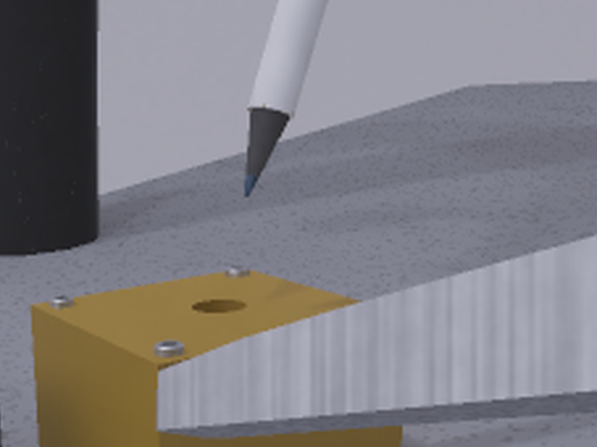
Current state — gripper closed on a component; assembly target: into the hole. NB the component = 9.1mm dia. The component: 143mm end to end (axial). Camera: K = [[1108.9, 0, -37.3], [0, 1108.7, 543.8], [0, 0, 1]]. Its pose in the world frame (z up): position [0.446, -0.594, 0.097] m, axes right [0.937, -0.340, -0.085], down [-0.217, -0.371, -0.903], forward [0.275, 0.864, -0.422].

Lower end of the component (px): (246, 196)
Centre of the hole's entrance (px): (218, 306)
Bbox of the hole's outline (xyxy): [191, 299, 246, 312]
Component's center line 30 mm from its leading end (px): (291, 40)
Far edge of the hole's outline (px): (219, 299)
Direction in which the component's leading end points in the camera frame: [-0.24, 0.95, 0.19]
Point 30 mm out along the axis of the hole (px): (220, 161)
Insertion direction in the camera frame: [0.09, 0.90, 0.42]
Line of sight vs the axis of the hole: 76.4 deg
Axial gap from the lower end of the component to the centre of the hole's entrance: 24.1 mm
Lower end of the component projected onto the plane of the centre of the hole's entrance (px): (243, 316)
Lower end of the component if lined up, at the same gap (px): (220, 190)
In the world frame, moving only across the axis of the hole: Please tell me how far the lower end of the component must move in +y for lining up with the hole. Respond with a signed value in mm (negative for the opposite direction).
10.8
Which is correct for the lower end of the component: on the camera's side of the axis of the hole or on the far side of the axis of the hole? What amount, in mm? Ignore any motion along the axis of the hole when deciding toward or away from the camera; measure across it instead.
Can't tell exactly from this view: probably between 12.0 mm to the camera's side and 2.0 mm to the camera's side. A closer look or another angle would help.
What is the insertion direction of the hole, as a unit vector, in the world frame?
[0.00, 0.00, -1.00]
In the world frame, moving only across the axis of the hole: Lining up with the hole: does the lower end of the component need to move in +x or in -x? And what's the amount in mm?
+x, 0.7 mm
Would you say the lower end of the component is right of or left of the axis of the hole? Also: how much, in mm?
Right, 5.2 mm
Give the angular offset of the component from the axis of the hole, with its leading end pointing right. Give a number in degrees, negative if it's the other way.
-15.5
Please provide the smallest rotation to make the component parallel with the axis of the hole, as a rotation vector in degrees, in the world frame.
[6, -22, 0]
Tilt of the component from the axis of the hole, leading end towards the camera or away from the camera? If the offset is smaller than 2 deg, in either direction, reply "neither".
Towards
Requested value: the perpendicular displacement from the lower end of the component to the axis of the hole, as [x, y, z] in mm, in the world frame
[0.7, 10.8, 0.0]
